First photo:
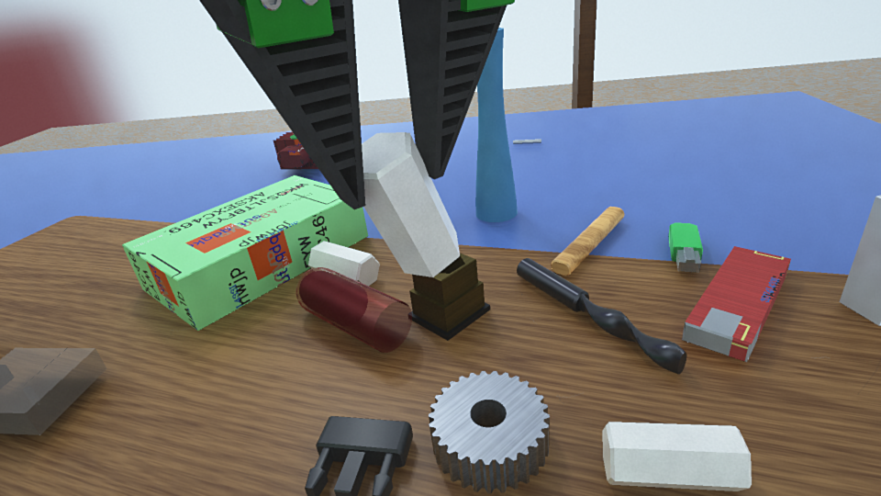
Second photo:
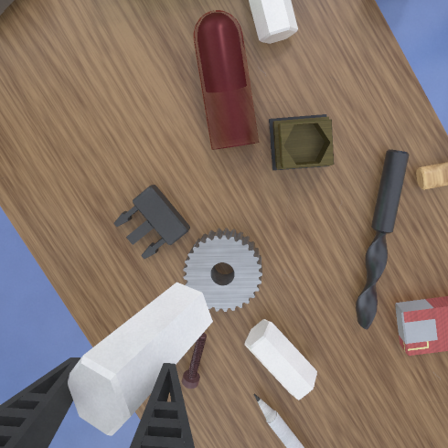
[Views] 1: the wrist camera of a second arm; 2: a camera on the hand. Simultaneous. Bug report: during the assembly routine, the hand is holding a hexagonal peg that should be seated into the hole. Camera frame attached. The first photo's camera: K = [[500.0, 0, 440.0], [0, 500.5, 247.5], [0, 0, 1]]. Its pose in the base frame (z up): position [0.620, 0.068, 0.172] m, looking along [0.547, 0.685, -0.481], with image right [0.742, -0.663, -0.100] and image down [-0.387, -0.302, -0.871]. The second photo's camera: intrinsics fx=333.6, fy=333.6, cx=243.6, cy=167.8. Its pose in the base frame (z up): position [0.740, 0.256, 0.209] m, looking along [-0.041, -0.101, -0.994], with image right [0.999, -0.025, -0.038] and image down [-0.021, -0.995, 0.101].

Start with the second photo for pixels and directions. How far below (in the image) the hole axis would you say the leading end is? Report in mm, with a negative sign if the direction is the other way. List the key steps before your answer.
Leading end at [188, 308], hole at [307, 144]
Gap along the axis ≈ 51.7 mm
Pushed straight in, it lands at [207, 259]
Its miss has a component of 115.9 px toward the bottom of the picture
Scale that way ≈ 1.85 px/mm
Offset = 115.9 / 1.85 = 62.6 mm
Final answer: 62.6
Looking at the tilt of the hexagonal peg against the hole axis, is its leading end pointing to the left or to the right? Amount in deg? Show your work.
Leading end at [188, 308]
30 mm back along its center line: [135, 359]
If it were straight, that would be at [168, 360]
The difference has a component of 35.6 px to the left
At about 3.24 px/mm, that's 35.6 / 3.24 = 11.0 mm
Its tail end leans asin(11.0 / 30) = 22° that way, so its leading end points to the right
Final answer: right, 22°
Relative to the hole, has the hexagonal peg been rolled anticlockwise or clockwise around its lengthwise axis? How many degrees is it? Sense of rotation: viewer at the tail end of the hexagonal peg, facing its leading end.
clockwise, 14°
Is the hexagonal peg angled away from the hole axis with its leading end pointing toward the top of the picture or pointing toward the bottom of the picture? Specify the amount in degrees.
up, 3°
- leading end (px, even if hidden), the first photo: [432, 254]
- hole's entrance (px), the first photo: [443, 262]
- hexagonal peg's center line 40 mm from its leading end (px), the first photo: [384, 167]
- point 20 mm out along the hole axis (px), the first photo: [439, 229]
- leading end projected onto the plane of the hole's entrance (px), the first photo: [446, 367]
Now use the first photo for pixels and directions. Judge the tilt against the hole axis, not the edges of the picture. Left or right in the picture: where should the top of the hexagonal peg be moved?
Right
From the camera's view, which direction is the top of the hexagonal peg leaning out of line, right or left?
Left
